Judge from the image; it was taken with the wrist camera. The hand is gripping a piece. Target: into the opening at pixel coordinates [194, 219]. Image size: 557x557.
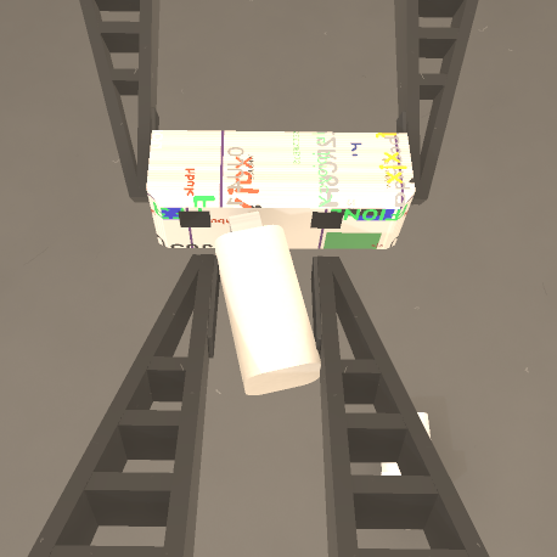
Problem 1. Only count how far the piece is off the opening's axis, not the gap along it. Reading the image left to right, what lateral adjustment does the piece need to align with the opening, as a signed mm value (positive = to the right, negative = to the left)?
-9.2 mm

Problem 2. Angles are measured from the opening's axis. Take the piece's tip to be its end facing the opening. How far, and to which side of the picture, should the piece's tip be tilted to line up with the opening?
12° to the right

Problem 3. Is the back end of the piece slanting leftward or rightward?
It slants rightward.

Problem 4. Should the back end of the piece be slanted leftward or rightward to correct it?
It should be slanted leftward.

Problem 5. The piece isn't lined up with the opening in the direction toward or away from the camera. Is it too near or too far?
Too near
